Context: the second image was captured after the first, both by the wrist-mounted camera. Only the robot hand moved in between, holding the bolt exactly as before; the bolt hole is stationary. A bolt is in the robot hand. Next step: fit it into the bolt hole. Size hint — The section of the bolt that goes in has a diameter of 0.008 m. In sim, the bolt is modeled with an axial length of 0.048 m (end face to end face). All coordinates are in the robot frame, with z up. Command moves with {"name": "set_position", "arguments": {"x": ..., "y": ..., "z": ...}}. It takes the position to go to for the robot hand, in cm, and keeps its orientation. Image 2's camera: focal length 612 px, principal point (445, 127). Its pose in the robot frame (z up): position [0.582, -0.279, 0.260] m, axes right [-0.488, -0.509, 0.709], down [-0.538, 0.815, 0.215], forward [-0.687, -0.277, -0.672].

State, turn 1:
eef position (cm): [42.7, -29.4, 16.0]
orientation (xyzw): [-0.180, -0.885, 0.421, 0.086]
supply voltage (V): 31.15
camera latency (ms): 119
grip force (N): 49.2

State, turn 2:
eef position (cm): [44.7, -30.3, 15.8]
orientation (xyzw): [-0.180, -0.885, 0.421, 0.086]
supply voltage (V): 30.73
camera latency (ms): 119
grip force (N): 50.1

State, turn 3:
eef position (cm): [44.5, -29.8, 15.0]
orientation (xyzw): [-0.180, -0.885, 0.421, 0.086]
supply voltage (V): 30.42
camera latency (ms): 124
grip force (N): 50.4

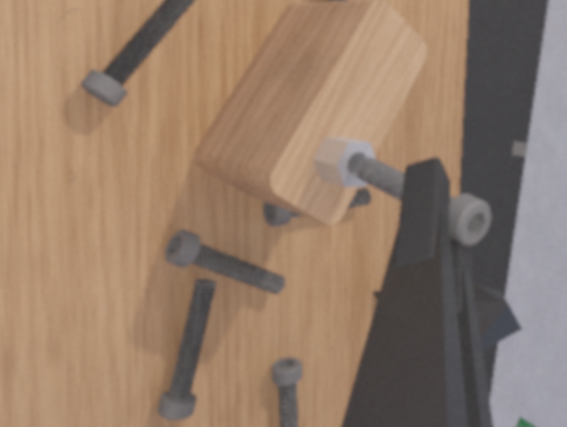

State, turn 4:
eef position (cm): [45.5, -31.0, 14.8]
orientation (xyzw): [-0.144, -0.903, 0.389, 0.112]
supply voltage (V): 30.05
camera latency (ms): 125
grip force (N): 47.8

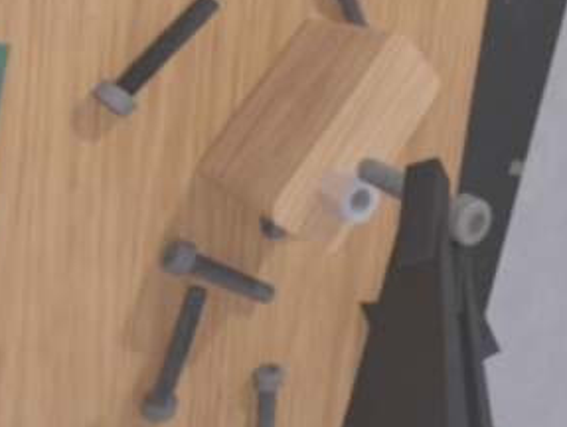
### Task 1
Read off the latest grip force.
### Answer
47.8 N
